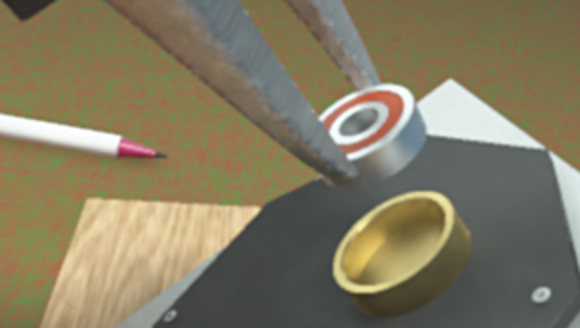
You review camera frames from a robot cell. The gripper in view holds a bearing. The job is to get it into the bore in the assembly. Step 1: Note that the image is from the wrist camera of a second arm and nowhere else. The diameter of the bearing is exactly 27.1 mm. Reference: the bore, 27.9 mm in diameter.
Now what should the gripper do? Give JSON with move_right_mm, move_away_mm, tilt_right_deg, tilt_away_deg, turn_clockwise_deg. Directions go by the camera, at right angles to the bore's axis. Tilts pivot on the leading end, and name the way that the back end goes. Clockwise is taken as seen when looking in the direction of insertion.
{"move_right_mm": -8.7, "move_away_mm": -7.0, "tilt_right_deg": -5, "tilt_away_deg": 4, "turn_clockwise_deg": 0}
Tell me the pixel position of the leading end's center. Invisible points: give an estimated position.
x=373, y=149
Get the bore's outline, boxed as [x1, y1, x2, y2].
[342, 198, 444, 284]
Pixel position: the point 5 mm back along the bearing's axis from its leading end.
x=364, y=132
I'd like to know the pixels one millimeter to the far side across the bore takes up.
2.3
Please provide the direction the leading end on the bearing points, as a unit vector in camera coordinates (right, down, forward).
[0.43, 0.69, 0.58]
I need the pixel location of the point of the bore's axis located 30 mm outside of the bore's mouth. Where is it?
x=325, y=148
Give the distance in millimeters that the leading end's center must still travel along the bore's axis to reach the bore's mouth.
19.2 mm
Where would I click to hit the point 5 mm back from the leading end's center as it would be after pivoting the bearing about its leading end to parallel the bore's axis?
x=362, y=133
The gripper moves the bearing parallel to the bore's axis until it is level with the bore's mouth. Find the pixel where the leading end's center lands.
x=412, y=206
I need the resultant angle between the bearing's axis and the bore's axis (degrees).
6°
